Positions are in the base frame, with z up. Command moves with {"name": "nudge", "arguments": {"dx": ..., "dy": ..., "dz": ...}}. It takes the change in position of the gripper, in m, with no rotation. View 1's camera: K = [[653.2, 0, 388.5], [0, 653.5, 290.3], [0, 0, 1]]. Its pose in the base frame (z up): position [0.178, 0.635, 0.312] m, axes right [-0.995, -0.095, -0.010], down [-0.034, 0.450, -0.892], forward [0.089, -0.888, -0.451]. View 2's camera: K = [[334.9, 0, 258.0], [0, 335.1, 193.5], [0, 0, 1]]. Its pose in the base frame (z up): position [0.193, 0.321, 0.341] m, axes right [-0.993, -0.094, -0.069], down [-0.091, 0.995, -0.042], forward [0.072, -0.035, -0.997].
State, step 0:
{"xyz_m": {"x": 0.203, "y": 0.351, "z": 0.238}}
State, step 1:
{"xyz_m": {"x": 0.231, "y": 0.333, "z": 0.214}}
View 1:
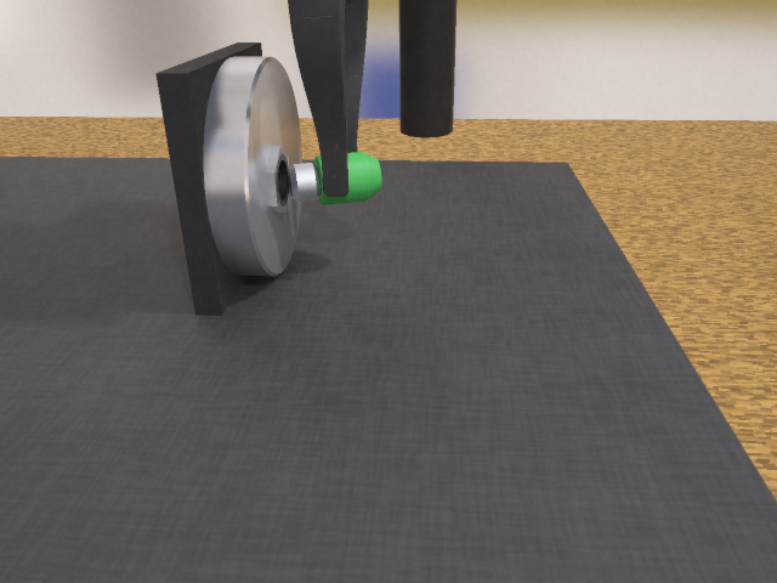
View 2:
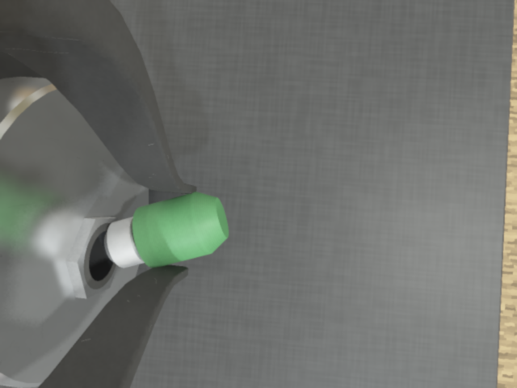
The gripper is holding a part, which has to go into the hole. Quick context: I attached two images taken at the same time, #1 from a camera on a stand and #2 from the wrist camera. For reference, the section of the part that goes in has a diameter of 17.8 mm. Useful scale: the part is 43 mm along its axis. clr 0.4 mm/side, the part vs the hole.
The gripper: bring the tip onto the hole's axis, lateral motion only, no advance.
{"name": "nudge", "arguments": {"dx": 0.000, "dy": 0.003, "dz": 0.003}}

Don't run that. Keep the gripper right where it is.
{"name": "nudge", "arguments": {"dx": 0.000, "dy": 0.000, "dz": 0.000}}

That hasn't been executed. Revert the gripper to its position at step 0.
{"name": "nudge", "arguments": {"dx": -0.028, "dy": 0.018, "dz": 0.024}}
